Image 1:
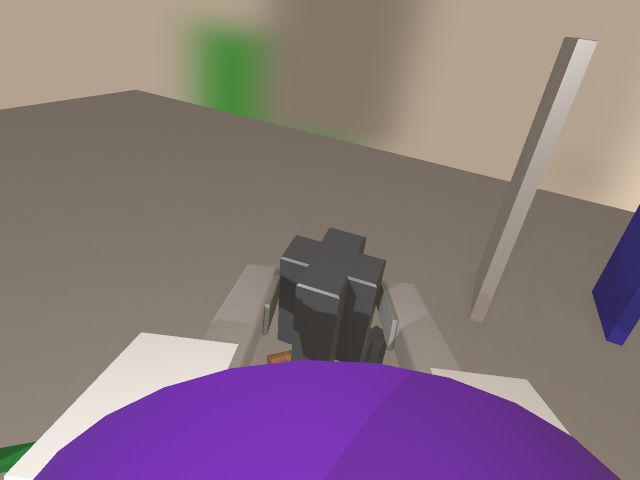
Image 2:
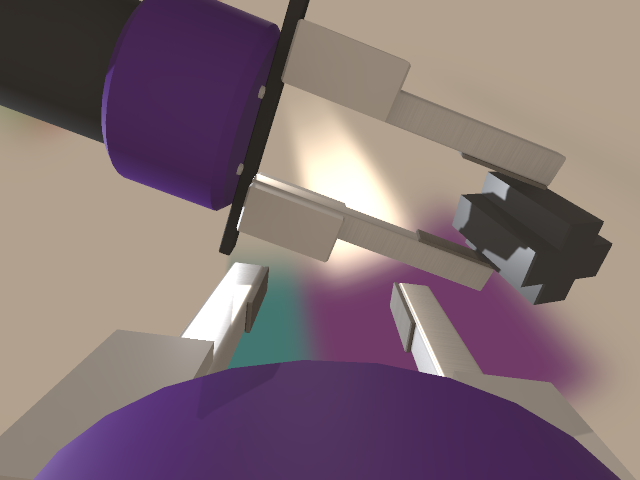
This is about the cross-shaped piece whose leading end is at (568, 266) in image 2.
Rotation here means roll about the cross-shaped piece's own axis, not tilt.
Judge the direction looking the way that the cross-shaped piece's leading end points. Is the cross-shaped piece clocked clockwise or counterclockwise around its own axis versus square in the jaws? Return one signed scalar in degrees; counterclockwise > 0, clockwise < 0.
-15
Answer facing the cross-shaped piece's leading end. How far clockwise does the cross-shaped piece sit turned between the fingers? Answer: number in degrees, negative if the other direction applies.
-15
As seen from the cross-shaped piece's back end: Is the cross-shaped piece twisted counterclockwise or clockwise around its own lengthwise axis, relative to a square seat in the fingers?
Clockwise
